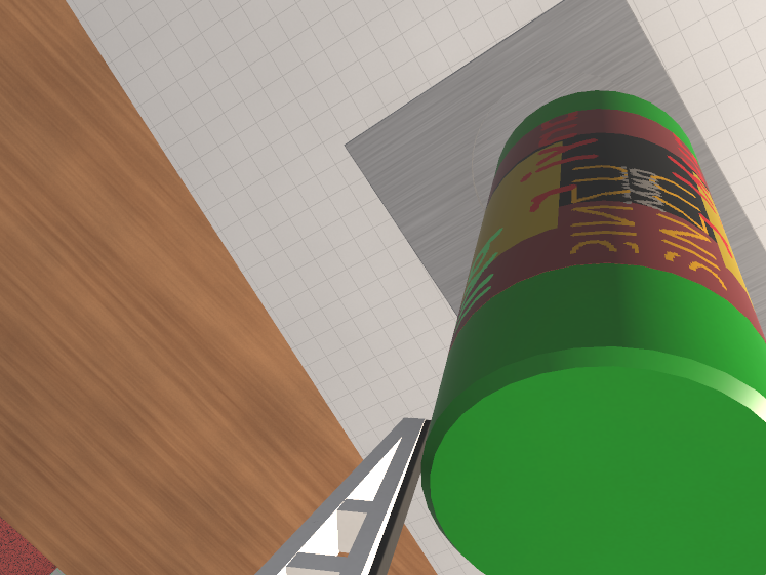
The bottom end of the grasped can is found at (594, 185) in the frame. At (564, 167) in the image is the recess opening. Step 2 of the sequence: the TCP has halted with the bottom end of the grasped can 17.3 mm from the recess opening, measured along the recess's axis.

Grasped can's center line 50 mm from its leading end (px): (598, 267)
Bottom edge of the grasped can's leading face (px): (589, 264)
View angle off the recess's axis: 10°
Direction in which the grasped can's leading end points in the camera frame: [0.14, -0.49, 0.86]
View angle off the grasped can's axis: 25°
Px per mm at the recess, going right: 2.9
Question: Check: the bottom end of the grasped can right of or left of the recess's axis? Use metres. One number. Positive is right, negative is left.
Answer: 0.0097
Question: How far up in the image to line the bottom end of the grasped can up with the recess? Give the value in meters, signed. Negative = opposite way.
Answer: 0.0026
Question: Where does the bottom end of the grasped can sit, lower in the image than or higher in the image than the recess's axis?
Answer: Lower
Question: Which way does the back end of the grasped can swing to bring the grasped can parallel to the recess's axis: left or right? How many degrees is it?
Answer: Right, 1°
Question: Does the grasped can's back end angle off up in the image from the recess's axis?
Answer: No
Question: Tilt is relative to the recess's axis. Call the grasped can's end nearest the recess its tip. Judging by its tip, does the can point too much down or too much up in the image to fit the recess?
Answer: up
